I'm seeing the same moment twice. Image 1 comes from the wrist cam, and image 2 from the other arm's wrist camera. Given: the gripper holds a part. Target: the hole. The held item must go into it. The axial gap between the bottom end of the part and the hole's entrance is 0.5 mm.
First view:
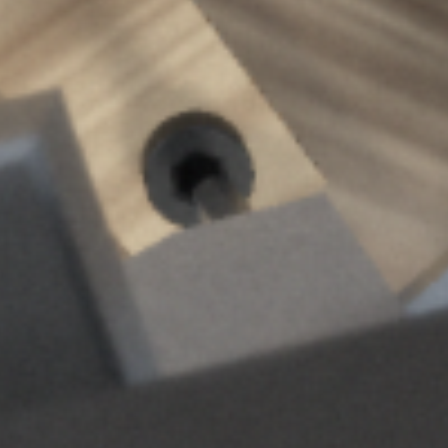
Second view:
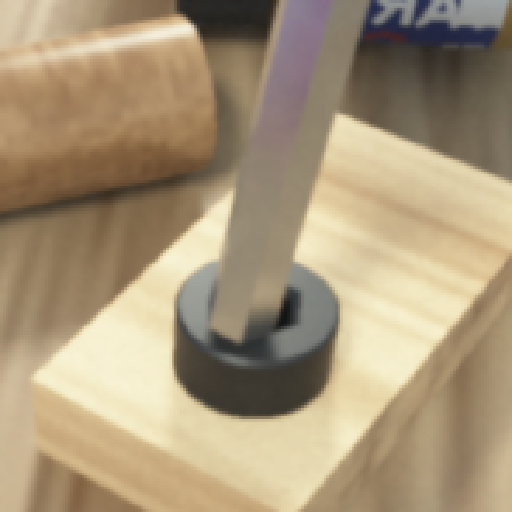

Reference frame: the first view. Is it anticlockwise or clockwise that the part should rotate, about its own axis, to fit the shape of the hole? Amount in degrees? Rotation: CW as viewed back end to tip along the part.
clockwise, 4 deg
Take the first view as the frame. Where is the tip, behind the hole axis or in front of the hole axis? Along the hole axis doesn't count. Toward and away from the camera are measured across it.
behind
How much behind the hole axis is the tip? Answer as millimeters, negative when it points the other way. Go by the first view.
3.0
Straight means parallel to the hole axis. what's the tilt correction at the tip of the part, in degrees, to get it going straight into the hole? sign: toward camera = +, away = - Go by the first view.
+4°
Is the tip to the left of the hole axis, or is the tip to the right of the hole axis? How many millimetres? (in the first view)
right, 1.1 mm
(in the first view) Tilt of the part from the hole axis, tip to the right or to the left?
left
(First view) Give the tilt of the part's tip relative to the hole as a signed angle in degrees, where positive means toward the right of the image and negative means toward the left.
-5°
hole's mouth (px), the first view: (199, 179)
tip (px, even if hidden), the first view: (213, 197)
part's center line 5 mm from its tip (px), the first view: (220, 206)
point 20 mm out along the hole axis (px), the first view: (215, 232)
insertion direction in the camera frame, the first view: [-0.14, -0.21, 0.97]
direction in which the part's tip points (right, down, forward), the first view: [-0.21, -0.11, 0.97]
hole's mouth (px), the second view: (257, 304)
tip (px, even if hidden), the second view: (239, 320)
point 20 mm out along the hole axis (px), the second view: (278, 119)
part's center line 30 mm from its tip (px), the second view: (315, 29)
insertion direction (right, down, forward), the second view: [0.01, 0.62, 0.79]
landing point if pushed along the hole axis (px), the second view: (238, 324)
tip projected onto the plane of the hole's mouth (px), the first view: (213, 196)
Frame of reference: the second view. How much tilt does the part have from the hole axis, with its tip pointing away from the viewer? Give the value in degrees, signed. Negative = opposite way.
1
